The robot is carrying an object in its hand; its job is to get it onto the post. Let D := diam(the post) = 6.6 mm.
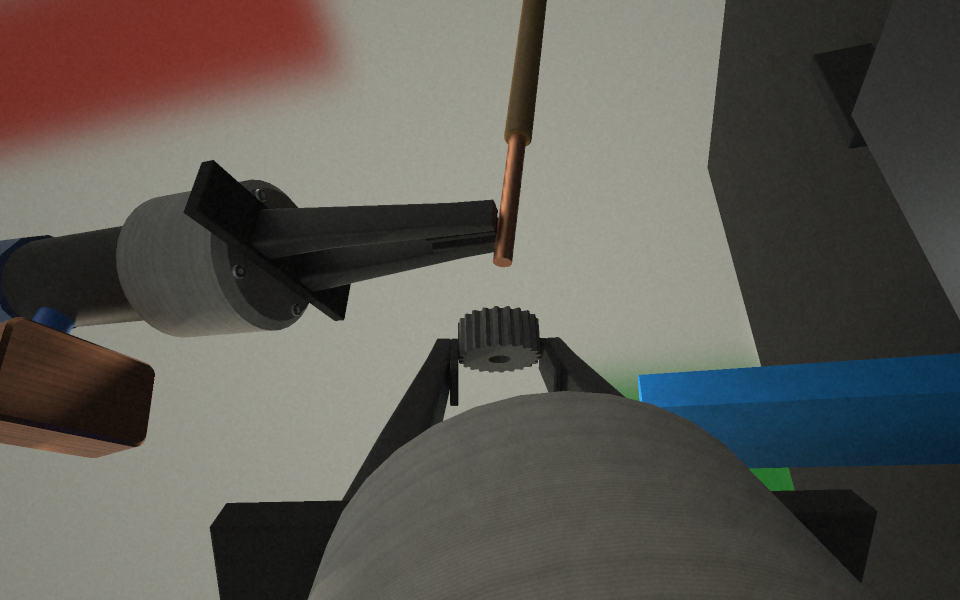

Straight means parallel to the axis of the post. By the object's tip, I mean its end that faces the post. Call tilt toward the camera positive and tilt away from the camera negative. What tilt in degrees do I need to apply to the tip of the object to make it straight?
+2°
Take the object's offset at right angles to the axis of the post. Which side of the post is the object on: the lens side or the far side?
the lens side
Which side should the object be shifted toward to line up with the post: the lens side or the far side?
the far side
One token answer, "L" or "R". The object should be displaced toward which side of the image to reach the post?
L
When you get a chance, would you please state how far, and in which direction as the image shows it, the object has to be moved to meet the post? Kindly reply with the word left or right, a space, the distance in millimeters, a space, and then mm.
left 1.1 mm
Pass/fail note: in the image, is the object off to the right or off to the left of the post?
Off to the right
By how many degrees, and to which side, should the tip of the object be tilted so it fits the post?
9° to the right
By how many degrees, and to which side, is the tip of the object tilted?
9° to the left
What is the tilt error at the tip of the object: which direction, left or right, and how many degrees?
Left, 9°
